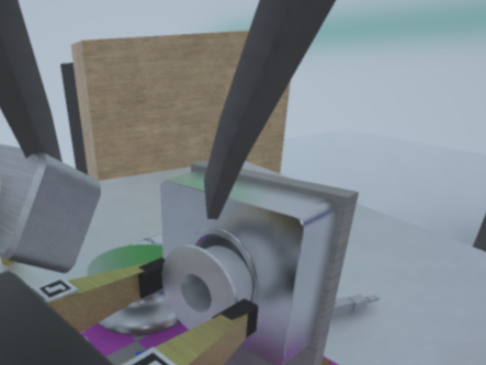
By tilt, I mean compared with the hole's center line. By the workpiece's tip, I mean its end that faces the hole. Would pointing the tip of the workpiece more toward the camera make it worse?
No
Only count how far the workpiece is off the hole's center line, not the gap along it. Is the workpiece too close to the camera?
Yes.
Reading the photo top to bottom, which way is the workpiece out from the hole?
Toward the bottom
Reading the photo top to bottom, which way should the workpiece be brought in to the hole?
Toward the top
